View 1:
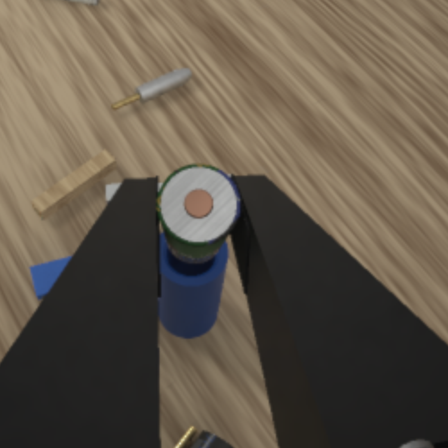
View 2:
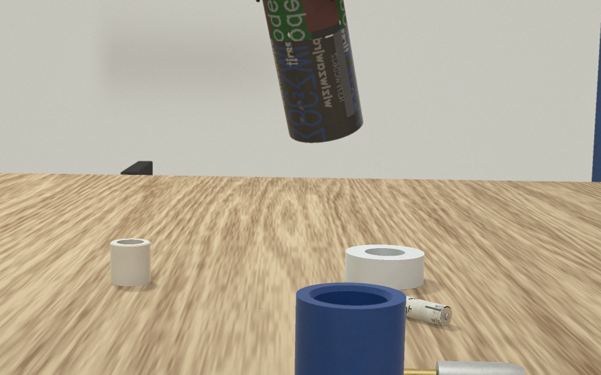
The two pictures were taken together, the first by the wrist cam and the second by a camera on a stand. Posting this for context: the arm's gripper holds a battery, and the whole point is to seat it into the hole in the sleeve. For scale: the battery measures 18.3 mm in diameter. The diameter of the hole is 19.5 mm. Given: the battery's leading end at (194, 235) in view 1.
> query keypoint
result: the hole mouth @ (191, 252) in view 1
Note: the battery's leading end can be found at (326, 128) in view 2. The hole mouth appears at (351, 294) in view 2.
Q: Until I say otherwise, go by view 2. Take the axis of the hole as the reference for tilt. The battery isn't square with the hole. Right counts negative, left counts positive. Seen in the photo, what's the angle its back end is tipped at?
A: 10°

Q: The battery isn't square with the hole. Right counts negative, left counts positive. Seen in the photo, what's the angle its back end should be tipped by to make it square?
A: -10°

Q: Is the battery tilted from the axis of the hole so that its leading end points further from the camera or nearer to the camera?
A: further

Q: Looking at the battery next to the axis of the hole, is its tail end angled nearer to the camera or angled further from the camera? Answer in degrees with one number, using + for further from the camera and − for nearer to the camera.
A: -18

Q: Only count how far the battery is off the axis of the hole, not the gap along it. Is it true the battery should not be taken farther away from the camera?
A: No

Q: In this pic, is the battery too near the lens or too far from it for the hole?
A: Too near
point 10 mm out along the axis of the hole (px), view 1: (192, 240)
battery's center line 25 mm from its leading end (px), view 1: (195, 226)
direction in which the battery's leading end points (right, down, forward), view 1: [0.04, 0.32, 0.95]
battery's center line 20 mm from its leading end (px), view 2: (312, 50)
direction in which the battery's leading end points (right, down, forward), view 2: [0.18, 0.89, 0.41]
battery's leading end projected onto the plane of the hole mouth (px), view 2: (322, 306)
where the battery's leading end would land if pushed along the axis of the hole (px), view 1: (191, 286)
